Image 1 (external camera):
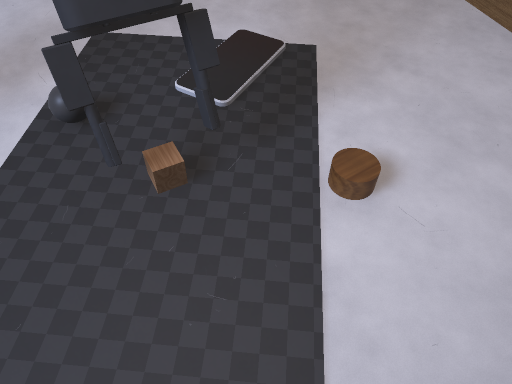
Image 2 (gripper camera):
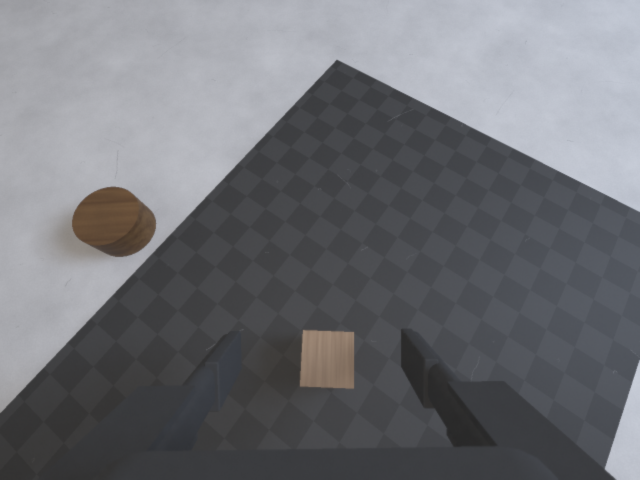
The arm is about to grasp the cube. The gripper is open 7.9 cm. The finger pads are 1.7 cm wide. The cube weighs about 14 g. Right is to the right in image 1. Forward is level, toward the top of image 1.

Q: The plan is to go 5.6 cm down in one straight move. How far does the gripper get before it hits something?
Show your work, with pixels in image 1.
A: Path of the gripper's tip: [165, 143] to [174, 187]
Height above the table: 4.5 cm to -1.1 cm
After 4.1 cm, a finger hits the table at [208, 158].
Answer: About 4.1 cm
